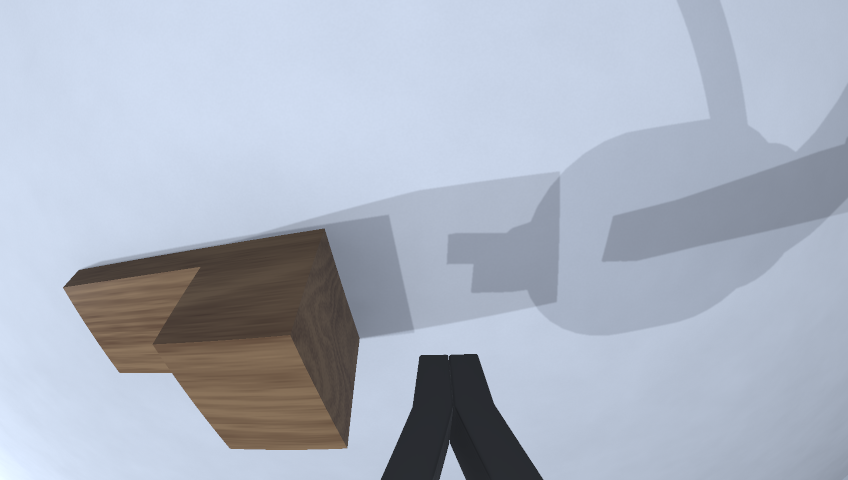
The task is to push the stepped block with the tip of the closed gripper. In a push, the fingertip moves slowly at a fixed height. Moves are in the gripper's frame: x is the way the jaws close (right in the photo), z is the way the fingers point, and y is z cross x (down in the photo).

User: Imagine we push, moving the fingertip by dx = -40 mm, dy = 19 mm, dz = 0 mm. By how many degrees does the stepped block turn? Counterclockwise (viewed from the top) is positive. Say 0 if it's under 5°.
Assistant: -11

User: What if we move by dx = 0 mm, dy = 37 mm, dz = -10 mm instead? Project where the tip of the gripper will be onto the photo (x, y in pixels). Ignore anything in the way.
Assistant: [443, 469]

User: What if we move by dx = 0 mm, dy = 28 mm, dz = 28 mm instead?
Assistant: [438, 369]

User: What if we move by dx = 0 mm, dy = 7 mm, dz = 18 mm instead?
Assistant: [442, 349]

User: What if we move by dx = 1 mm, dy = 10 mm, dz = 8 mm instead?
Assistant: [446, 378]

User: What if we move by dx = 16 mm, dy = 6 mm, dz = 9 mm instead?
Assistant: [496, 364]

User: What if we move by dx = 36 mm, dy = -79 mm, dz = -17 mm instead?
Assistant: [685, 115]
